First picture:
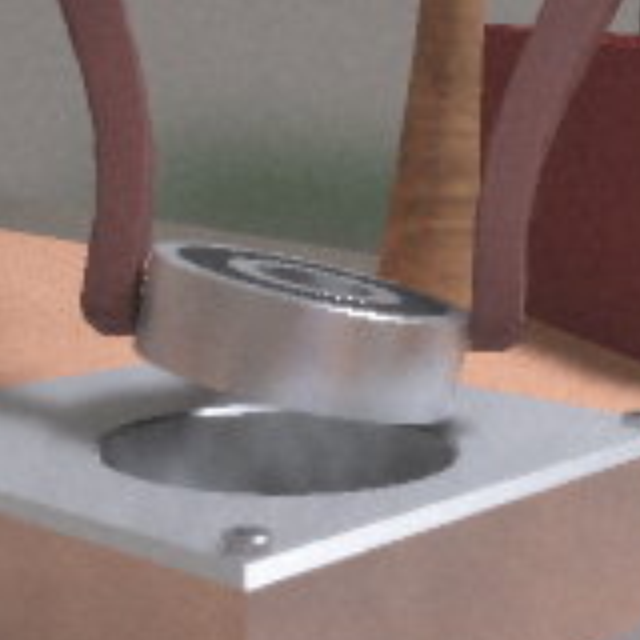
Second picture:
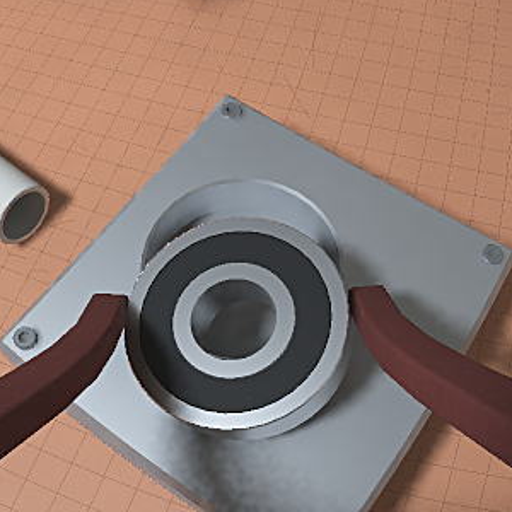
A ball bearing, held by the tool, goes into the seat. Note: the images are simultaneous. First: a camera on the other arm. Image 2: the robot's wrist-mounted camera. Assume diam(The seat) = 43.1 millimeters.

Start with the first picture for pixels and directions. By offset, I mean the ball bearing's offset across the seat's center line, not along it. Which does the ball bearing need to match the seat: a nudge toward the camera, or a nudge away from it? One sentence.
It needs a nudge toward the camera.

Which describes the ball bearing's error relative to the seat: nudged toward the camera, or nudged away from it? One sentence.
It's nudged away from the camera.

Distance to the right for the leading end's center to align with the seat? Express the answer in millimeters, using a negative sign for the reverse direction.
-1.8

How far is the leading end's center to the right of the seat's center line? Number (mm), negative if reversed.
+1.8

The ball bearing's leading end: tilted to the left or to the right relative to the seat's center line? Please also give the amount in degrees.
Left, 11°
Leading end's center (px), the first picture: [293, 376]
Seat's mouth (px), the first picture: [279, 445]
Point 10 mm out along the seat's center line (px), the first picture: [279, 365]
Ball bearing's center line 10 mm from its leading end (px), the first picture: [309, 303]
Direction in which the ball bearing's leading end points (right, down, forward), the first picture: [-0.23, 0.95, 0.20]
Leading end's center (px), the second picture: [246, 337]
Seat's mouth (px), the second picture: [242, 264]
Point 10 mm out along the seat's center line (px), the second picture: [242, 245]
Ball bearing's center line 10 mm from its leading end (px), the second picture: [236, 323]
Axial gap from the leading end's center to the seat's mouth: 4.9 mm
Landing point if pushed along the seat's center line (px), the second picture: [245, 344]
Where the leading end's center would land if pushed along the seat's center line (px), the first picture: [293, 412]

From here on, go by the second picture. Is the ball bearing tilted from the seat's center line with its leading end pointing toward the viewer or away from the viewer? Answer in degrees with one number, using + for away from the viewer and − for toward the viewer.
+2

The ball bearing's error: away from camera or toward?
Toward the camera.

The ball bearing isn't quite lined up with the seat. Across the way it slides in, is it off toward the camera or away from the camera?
toward
